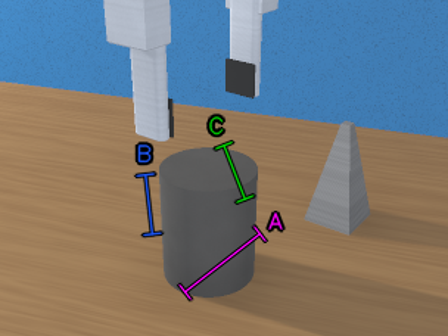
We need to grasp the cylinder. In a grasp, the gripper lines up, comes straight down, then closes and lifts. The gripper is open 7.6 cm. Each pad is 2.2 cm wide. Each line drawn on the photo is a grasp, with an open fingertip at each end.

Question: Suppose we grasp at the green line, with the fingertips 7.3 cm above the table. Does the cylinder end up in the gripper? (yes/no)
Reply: yes
